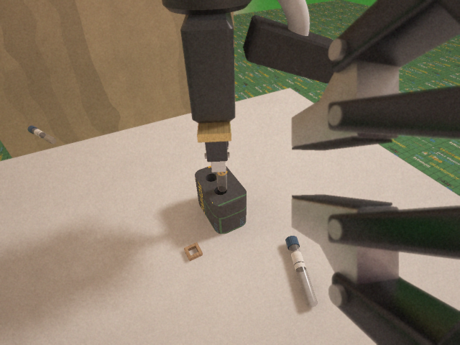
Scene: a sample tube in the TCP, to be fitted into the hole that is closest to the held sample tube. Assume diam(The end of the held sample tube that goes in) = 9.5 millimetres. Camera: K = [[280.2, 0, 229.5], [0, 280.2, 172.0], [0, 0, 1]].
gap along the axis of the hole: 1.3 mm
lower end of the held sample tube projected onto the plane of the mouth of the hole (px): (222,189)
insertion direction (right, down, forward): [0.03, 0.76, 0.65]
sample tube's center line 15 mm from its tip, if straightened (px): (221,177)
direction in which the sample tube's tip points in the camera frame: [0.03, 0.73, 0.69]
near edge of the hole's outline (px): (220,194)
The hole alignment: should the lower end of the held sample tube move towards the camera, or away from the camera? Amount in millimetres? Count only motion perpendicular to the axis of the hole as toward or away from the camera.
0.8 mm towards
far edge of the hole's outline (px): (220,186)
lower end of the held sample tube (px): (222,188)
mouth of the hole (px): (220,190)
